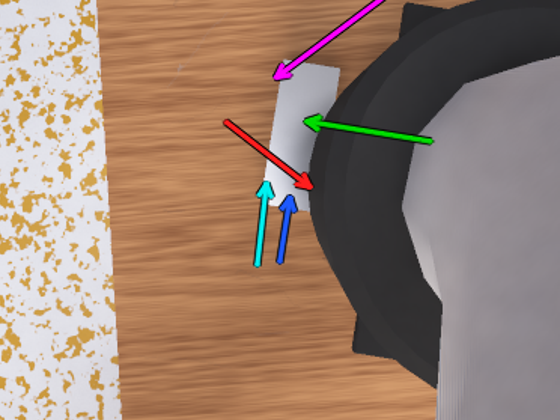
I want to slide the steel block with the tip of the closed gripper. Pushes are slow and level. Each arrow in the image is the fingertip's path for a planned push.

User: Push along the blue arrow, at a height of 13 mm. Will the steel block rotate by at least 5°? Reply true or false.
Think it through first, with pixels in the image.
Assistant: The push goes from (279, 261) to (290, 197).
In the image, it goes mostly up.
The center of mass is at (299, 136).
The push's line passes through the center of mass.
Pushing up, through the center of mass, slides it with almost no turn.
Answer: false
